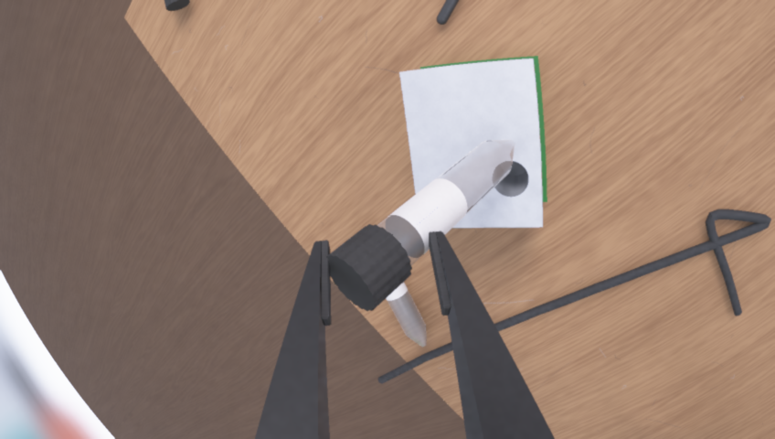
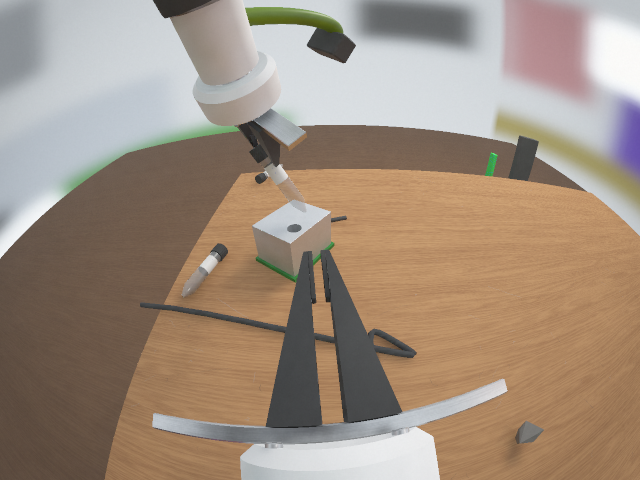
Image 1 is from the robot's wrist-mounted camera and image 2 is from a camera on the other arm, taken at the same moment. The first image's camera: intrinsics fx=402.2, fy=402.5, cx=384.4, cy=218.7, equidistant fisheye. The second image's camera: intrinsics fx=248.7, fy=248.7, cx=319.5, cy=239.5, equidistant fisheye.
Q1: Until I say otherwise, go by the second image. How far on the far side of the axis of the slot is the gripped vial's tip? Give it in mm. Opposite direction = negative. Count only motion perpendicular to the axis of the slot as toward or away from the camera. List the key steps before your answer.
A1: The second image: tip at (305, 211), slot at (294, 228)
The first image: tip at (511, 143), slot at (510, 179)
Let g be the gap along the axis, d the offset away from the second image's camera, and s the offset to the right in the second image
s ≈ 13.3 mm
In the second image it looks 17.0 mm out along the axis: 0.83 g + 0.56 d - 0.02 s = 17.0
In the first image it looks -2.7 mm across the axis (right is positive): -0.84 d + 0.54 s = -2.7
Solving: g = 12.9 mm, d = 11.8 mm
Final answer: +11.8
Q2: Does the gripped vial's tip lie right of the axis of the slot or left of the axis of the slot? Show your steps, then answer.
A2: Tip at (305, 211), slot at (294, 228)
Gap along the axis ≈ 12.8 mm
Pushed straight in, it lands at (305, 221)
Its miss has a component of 12.1 px right
Scale that way ≈ 0.9 px/mm
Offset = 12.1 / 0.9 = 13.4 mm
Final answer: Right
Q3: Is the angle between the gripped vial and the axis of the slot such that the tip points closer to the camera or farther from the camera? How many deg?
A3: Closer, 7 degrees
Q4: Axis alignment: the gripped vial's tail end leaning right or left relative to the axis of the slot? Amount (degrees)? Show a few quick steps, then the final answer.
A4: Tip at (305, 211)
50 mm back along its center line: (278, 175)
If it were straight, that would be at (302, 168)
The difference has a component of 24.6 px left
At about 0.99 px/mm, that's 24.6 / 0.99 = 24.8 mm
Its tail end leans asin(24.8 / 50) = 30° that way, so its tip points right
Final answer: Left, 30 degrees
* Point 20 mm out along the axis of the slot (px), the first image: (507, 191)
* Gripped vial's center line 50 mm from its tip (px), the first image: (435, 209)
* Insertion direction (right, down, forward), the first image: [0.35, -0.34, 0.87]
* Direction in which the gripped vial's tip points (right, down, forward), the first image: [0.68, -0.54, 0.50]
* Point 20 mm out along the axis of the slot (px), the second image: (292, 212)
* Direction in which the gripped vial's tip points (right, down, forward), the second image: [0.53, 0.71, 0.47]
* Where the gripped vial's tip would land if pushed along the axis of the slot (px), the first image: (512, 138)
